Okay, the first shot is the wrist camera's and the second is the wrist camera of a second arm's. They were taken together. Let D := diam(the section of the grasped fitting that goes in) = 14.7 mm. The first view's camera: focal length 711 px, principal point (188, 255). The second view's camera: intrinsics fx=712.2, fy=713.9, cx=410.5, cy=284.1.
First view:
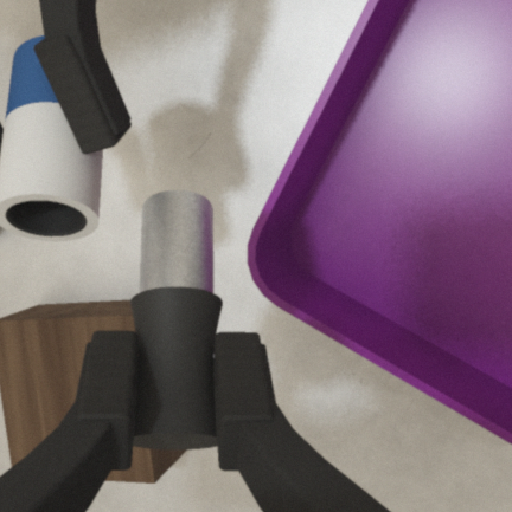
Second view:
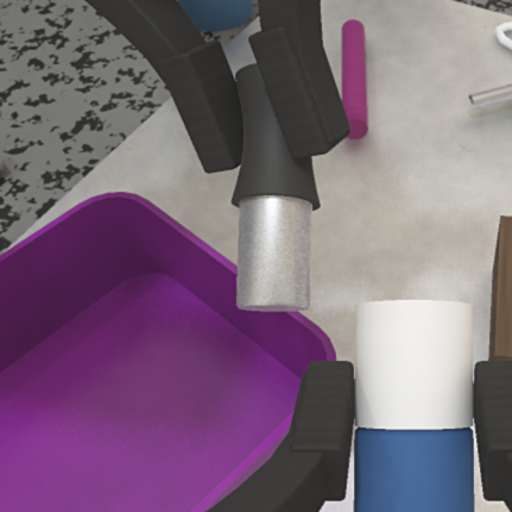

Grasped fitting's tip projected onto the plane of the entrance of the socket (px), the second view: (273, 309)

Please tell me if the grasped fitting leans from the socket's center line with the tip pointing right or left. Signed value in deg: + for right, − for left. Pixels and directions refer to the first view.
0
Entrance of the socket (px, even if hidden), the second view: (413, 306)
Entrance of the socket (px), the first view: (46, 219)
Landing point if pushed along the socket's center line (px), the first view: (177, 205)
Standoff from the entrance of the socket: 0 mm
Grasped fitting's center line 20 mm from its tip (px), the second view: (276, 211)
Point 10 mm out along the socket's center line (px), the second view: (413, 254)

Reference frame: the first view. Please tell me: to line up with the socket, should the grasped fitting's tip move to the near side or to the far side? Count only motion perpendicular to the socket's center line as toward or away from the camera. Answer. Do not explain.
Far side

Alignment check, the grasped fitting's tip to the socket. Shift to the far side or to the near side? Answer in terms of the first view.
Far side
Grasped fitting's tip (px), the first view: (177, 206)
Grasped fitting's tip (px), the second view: (273, 308)
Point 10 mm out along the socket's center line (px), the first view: (42, 261)

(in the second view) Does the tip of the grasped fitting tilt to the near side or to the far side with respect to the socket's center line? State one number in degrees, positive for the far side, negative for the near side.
0
